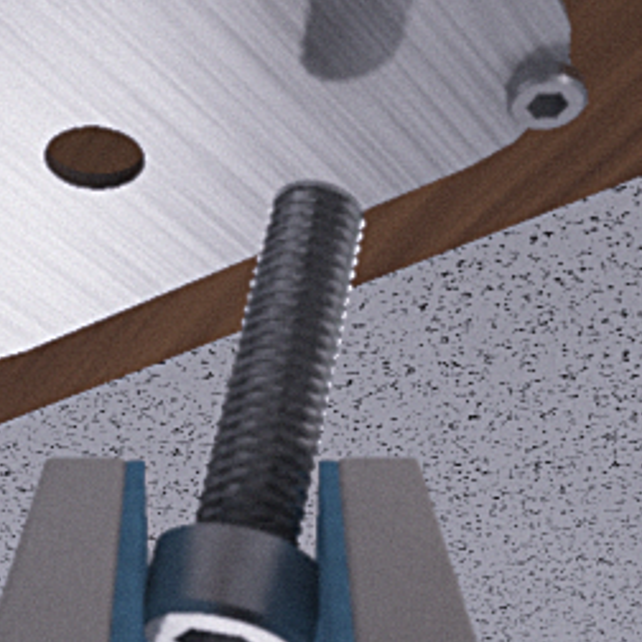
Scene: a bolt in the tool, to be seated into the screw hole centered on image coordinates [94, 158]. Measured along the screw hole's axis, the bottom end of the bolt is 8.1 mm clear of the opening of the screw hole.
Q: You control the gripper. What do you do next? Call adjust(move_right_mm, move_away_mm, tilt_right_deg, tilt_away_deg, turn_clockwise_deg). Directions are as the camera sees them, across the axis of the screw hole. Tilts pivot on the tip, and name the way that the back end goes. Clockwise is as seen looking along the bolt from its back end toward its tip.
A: adjust(-19.3, 3.9, 12, -1, 0)
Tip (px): (318, 207)
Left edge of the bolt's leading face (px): (273, 199)
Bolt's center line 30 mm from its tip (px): (246, 532)
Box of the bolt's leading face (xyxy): [273, 178, 363, 235]
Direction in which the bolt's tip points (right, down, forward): [0.21, -0.80, 0.56]
